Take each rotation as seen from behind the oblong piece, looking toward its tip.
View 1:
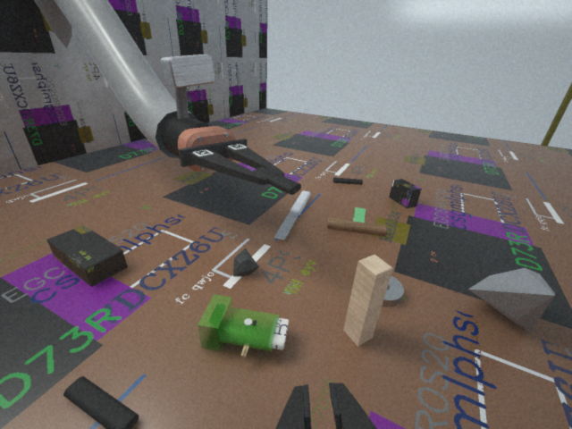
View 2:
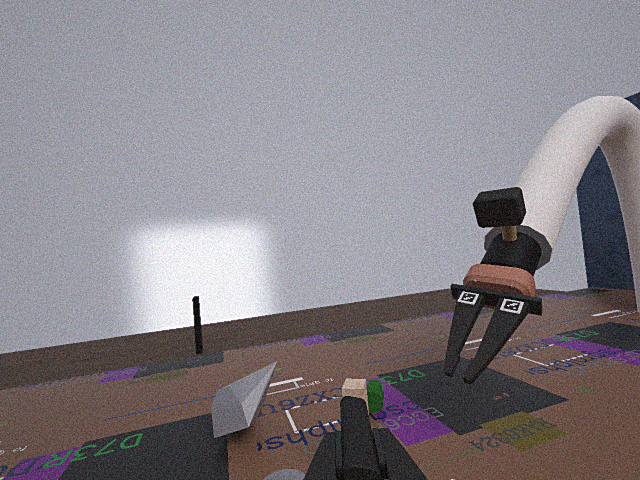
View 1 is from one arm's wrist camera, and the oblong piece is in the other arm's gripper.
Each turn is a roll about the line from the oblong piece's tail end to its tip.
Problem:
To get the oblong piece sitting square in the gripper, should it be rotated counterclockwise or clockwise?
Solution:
Counterclockwise
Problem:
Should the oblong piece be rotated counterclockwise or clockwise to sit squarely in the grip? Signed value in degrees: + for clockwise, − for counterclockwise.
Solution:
-14
